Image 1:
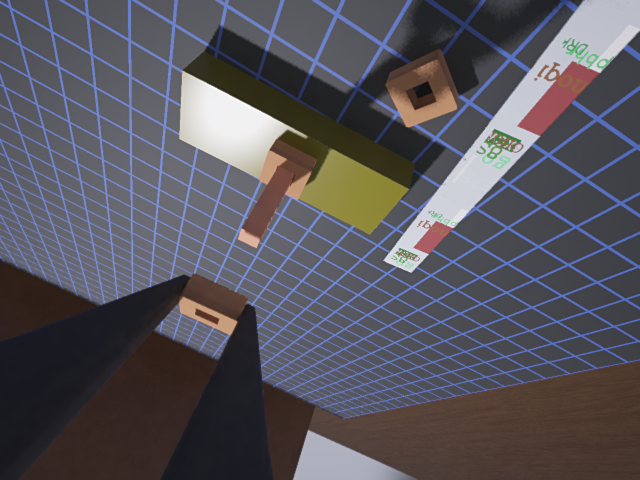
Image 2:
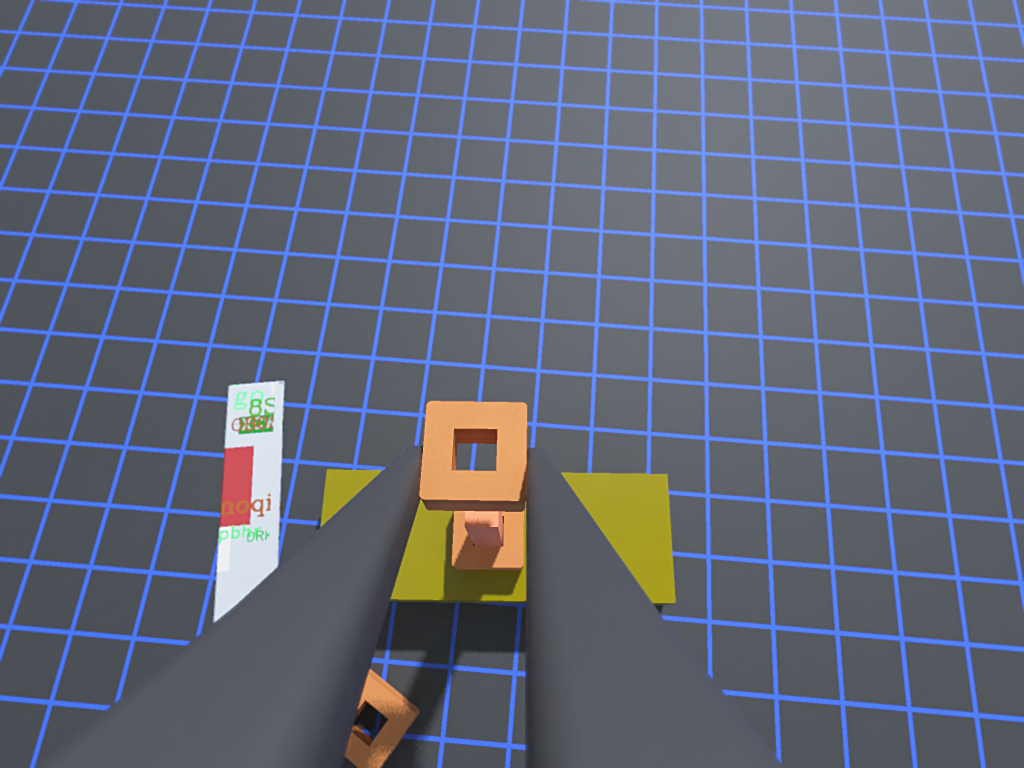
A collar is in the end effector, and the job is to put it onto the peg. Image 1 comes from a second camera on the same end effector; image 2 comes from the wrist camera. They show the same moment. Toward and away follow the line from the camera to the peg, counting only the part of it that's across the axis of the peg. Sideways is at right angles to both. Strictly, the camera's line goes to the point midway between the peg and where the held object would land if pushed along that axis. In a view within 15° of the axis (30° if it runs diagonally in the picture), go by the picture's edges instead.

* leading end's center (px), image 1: [219, 294]
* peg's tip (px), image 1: [249, 238]
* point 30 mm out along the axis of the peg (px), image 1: [204, 318]
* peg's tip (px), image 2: [481, 509]
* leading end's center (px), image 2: [477, 463]
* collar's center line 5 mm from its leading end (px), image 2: [475, 454]
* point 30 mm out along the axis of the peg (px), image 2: [472, 479]
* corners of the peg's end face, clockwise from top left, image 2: [465, 492], [498, 493], [498, 527], [464, 526]
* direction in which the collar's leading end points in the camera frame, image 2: [0.00, 0.43, 0.90]
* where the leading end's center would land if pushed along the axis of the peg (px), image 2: [482, 485]
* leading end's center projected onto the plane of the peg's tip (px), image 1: [246, 245]
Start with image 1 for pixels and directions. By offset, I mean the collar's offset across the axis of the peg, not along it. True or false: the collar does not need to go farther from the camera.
True
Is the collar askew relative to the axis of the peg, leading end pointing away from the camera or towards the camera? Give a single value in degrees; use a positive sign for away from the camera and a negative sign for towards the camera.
-5
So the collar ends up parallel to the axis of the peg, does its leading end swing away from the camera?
yes
